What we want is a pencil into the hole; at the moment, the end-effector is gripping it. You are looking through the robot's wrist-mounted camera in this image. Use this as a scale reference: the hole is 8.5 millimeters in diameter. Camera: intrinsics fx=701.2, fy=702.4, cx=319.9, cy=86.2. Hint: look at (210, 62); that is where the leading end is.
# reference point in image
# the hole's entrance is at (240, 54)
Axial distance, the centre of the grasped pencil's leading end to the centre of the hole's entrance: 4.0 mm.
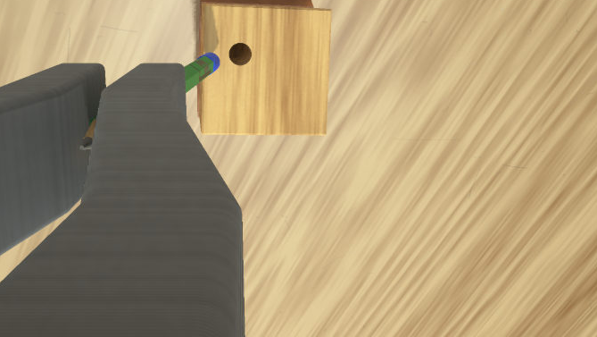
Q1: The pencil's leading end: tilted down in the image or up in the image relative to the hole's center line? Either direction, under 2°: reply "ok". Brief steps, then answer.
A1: Leading end at (210, 62)
50 mm back along its center line: (185, 78)
If it were straight, that would be at (216, 77)
The difference has a component of 1.5 px down in the image
At about 3.4 px/mm, that's 1.5 / 3.4 = 0.4 mm
Its rear end leans asin(0.4 / 50) = 0° that way
Final answer: ok
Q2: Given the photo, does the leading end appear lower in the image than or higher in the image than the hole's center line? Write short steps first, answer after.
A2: Leading end at (210, 62), hole at (240, 54)
Gap along the axis ≈ 4.0 mm
Pushed straight in, it lands at (210, 61)
Its miss has a component of 6.4 px down in the image
Scale that way ≈ 2.7 px/mm
Offset = 6.4 / 2.7 = 2.4 mm
Final answer: lower
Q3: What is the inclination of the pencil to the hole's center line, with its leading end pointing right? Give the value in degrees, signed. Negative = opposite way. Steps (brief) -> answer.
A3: Leading end at (210, 62)
50 mm back along its center line: (185, 78)
If it were straight, that would be at (216, 77)
The difference has a component of 31.6 px left
At about 3.47 px/mm, that's 31.6 / 3.47 = 9.1 mm
Its rear end leans asin(9.1 / 50) = 10° that way, so its leading end points right
Final answer: 10
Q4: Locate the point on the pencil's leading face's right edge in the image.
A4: (217, 62)
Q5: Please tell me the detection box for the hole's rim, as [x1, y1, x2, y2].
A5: [228, 42, 251, 65]
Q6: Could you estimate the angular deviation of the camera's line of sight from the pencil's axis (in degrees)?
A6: 10°
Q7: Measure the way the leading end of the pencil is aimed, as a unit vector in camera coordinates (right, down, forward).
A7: [-0.01, -0.13, 0.99]
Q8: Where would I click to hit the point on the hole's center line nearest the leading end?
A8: (241, 55)
